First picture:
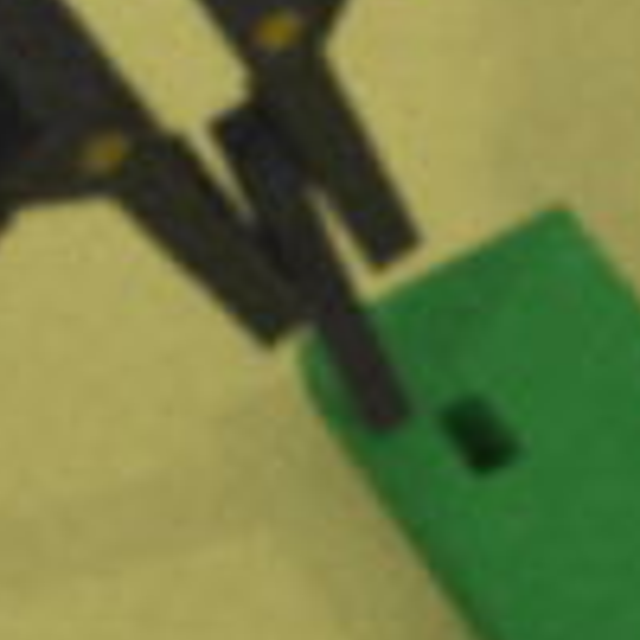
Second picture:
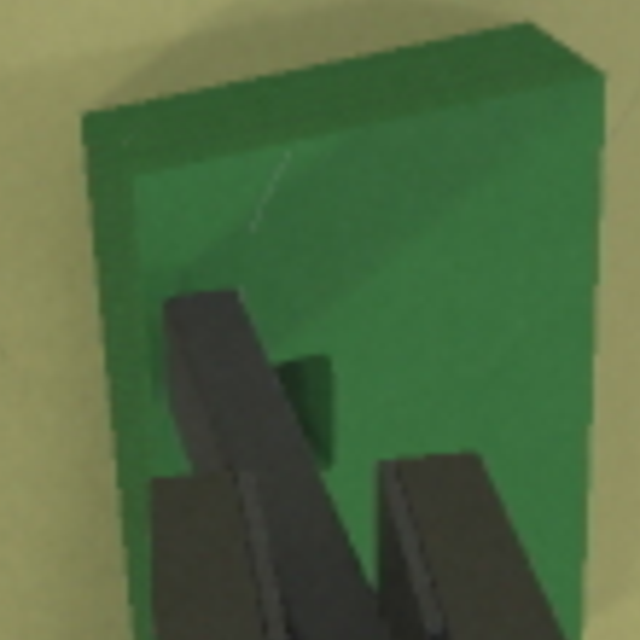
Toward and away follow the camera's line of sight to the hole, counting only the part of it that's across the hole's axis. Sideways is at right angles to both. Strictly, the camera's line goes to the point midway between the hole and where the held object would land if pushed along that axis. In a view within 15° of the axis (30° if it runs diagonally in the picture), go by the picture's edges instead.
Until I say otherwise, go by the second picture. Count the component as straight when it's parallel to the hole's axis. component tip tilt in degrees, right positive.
7.9
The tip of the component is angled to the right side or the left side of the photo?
It is angled to the right side.
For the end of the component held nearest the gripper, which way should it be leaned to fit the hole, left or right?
right
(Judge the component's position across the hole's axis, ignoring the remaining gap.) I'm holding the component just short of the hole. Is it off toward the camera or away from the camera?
It's off toward the camera.
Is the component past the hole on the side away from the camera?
No
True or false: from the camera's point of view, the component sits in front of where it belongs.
True
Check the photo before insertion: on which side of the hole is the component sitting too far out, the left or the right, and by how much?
The left, 2.5 mm
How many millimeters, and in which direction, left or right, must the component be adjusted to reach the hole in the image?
2.5 mm, right
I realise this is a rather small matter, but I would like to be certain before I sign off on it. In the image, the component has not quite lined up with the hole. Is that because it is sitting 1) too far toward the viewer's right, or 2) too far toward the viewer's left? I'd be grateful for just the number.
2
